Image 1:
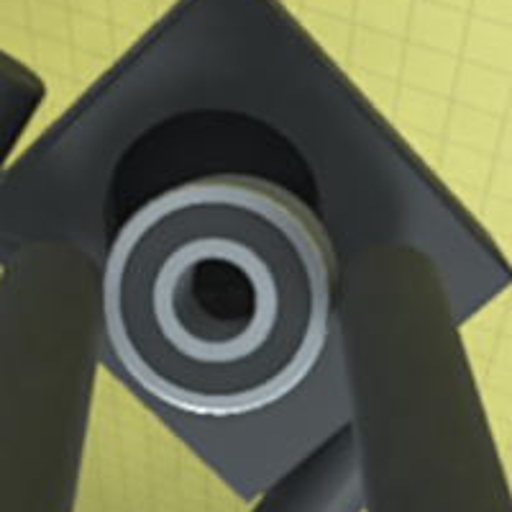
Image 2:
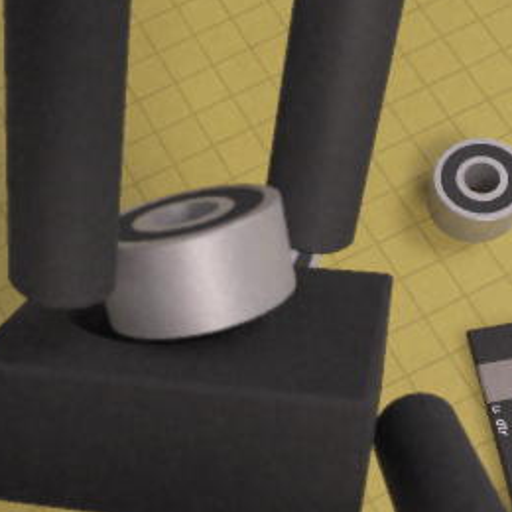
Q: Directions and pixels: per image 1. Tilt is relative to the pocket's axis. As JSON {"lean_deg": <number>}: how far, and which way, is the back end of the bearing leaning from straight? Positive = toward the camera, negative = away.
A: {"lean_deg": 9}

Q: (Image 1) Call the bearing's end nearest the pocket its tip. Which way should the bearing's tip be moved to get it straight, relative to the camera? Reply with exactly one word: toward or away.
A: toward

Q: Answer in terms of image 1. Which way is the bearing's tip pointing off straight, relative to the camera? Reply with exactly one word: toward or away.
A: away

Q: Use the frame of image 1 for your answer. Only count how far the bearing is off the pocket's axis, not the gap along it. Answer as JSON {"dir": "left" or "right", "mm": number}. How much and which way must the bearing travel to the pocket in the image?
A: {"dir": "left", "mm": 2.5}

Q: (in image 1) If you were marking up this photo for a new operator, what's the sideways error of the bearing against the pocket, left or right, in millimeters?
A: Right, 2.5 mm

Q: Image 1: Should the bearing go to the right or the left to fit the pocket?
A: It should go to the left.

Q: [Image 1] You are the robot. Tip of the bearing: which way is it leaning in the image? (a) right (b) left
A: a

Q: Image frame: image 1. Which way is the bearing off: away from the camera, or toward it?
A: away
